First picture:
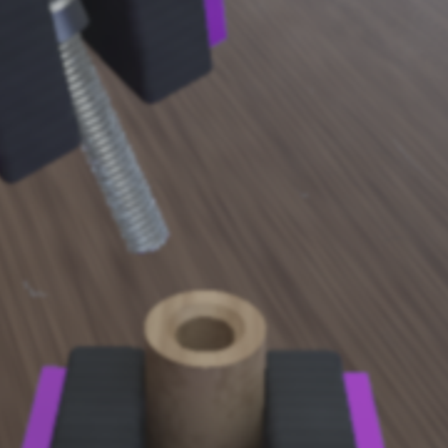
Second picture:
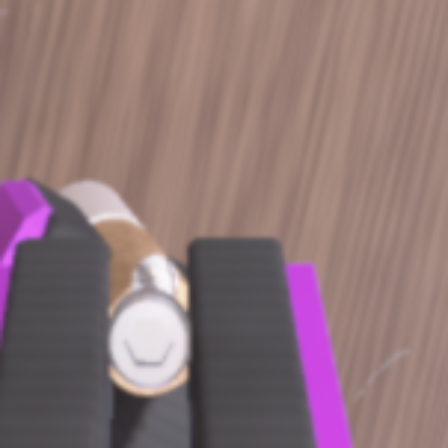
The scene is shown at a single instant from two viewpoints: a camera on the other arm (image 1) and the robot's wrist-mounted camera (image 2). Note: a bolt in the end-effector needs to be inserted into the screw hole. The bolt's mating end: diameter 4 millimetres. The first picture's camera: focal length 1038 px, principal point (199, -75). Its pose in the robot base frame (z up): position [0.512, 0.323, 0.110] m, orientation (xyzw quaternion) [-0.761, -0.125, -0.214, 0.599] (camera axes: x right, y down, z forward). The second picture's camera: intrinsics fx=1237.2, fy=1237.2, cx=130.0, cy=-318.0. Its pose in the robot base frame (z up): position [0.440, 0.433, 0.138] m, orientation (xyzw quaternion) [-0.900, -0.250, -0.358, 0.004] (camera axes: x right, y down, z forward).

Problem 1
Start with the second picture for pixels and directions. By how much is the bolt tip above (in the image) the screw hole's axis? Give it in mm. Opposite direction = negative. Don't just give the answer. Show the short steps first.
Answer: Tip at (155, 277), screw hole at (155, 335)
Gap along the axis ≈ 4.9 mm
Pushed straight in, it lands at (140, 257)
Its miss has a component of 80.6 px up in the image
Scale that way ≈ 10.85 px/mm
Offset = 80.6 / 10.85 = 7.4 mm
Answer: 7.4
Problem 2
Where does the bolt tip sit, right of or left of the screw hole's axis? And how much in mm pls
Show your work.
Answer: Tip at (155, 277), screw hole at (155, 335)
Gap along the axis ≈ 4.9 mm
Pushed straight in, it lands at (140, 257)
Its miss has a component of 15.4 px left
Scale that way ≈ 10.16 px/mm
Offset = 15.4 / 10.16 = 1.5 mm
Answer: left, 1.5 mm
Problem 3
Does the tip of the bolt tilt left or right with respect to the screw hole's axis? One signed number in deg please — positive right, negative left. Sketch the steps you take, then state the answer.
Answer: Tip at (155, 277)
20 mm back along its center line: (150, 327)
If it were straight, that would be at (234, 384)
The difference has a component of 79.0 px left
At about 12.65 px/mm, that's 79.0 / 12.65 = 6.2 mm
Its rear end leans asin(6.2 / 20) = 18° that way, so its tip points right
Answer: 18
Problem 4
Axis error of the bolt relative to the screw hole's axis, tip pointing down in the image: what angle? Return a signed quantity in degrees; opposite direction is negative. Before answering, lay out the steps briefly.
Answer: Tip at (155, 277)
20 mm back along its center line: (150, 327)
If it were straight, that would be at (234, 384)
The difference has a component of 58.4 px up in the image
At about 13.66 px/mm, that's 58.4 / 13.66 = 4.3 mm
Its rear end leans asin(4.3 / 20) = 12° that way, so its tip points down in the image
Answer: 12
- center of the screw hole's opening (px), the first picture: (205, 326)
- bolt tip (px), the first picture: (149, 242)
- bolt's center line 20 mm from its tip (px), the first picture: (63, 50)
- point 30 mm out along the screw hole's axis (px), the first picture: (209, 2)
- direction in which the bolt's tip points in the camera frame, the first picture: [0.37, 0.90, 0.21]
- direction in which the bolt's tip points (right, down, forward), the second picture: [0.04, 0.27, 0.96]
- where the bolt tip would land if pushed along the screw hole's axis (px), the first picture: (149, 289)
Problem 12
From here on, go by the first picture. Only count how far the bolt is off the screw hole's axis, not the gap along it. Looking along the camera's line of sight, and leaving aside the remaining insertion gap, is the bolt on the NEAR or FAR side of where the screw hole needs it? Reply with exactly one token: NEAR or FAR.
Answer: FAR
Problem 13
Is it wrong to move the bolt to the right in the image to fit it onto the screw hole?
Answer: No
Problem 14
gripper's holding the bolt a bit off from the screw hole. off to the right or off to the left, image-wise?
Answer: to the left
